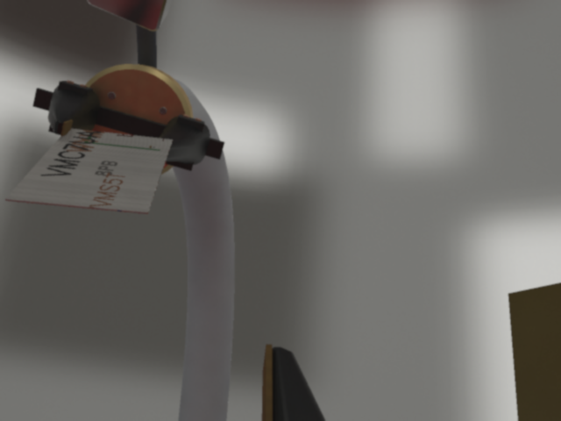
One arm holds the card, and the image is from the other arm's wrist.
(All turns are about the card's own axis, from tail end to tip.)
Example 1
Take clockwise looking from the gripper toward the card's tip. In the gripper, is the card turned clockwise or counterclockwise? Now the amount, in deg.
Clockwise, 10°

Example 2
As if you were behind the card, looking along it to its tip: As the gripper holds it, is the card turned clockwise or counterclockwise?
Clockwise
